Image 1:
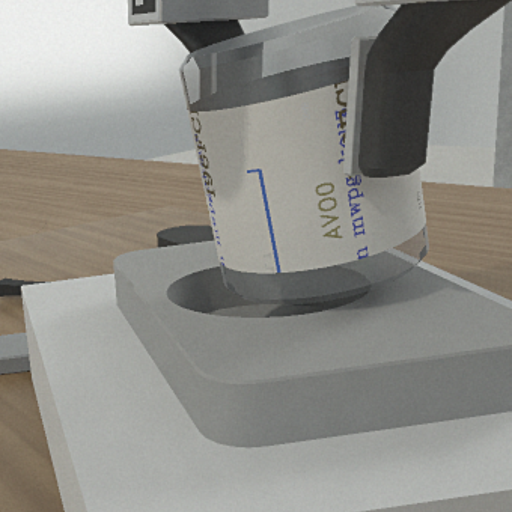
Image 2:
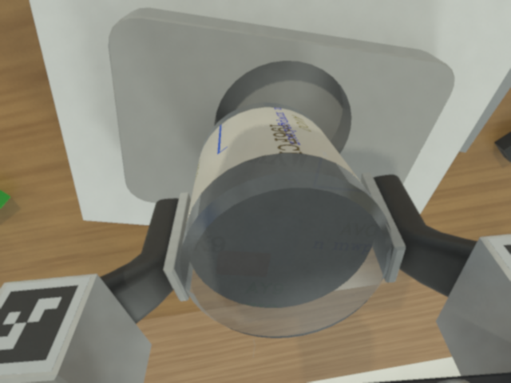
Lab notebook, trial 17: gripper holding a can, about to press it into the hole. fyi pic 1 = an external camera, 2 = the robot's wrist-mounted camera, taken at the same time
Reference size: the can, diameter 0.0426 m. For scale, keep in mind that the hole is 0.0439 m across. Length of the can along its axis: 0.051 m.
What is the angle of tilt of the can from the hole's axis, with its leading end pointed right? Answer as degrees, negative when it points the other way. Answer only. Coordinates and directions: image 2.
-3

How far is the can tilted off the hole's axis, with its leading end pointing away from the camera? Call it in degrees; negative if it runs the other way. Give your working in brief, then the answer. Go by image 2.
If it were straight, the can would be seen about 34° from end-on
It's seen about 25° from end-on
Its back end leans 34 - 25 = 9° toward the camera, so its leading end points away from the camera
So: +9

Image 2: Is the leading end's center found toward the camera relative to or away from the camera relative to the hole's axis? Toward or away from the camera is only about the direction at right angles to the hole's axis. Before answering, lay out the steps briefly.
Image 2: leading end at (264, 165), hole at (282, 131)
Image 1: leading end at (323, 270), hole at (265, 286)
Let g be the gap along the axis, d the offset away from image 2's camera, and s the offset to the right in image 2
s ≈ -7.7 mm
In image 2 it looks 9.4 mm out along the axis: 0.48 g + 0.88 d + 0.07 s = 9.4
In image 1 it looks 3.0 mm out along the axis: 0.96 g + 0.17 d + 0.23 s = 3.0
Solving: g = 3.3 mm, d = 9.5 mm
So: away
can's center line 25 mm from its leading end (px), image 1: (304, 158)
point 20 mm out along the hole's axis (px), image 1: (263, 197)
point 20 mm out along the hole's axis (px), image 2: (290, 165)
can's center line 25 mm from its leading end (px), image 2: (273, 204)
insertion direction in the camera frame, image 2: [-0.04, -0.62, 0.78]
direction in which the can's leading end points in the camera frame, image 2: [-0.07, -0.49, 0.87]
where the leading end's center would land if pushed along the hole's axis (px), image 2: (263, 159)
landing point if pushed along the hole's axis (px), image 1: (323, 284)

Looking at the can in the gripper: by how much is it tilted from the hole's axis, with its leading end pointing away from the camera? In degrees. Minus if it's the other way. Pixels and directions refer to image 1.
+3

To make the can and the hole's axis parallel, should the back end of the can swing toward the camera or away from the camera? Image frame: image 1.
away
